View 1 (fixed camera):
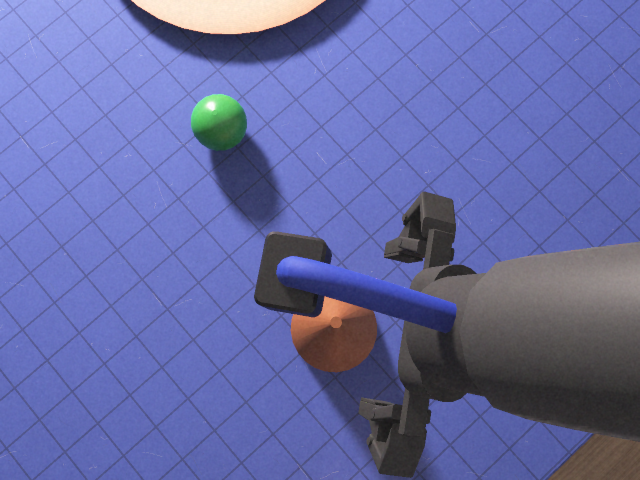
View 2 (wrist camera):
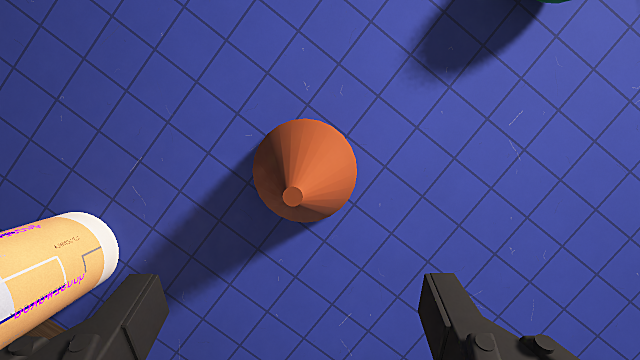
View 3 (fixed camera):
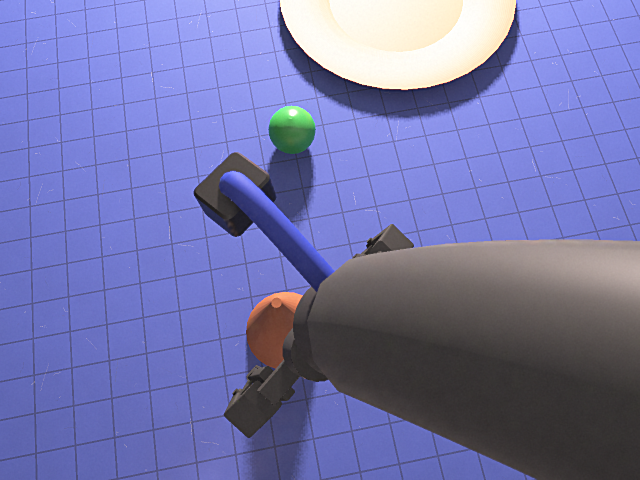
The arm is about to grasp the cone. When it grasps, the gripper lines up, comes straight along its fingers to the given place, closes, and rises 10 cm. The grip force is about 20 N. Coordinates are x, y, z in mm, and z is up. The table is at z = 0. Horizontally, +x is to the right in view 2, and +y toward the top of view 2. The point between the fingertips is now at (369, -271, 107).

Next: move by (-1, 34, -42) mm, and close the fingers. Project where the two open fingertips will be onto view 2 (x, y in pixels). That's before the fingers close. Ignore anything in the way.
(201, 179) and (393, 178)

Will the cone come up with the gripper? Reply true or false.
true

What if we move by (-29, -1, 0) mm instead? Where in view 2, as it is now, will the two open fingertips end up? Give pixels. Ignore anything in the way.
(80, 295) and (335, 294)

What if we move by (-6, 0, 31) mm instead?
(80, 351) and (433, 351)
